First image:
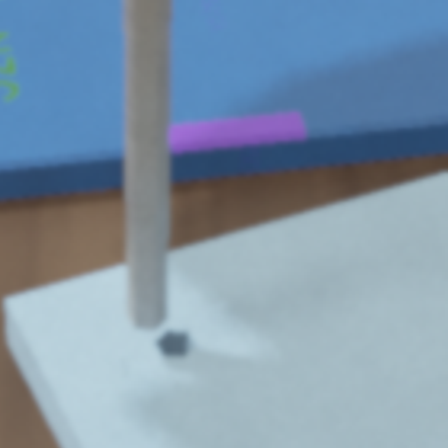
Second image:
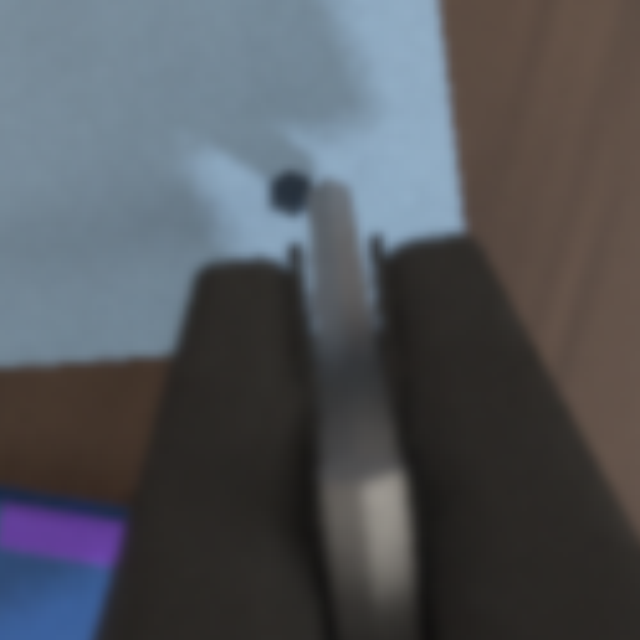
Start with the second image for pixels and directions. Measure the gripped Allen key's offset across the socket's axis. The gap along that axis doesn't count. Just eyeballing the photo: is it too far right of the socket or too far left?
It's too far right.
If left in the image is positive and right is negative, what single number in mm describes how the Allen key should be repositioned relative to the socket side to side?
+3 mm
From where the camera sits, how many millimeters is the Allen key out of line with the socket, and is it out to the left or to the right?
3 mm, to the right
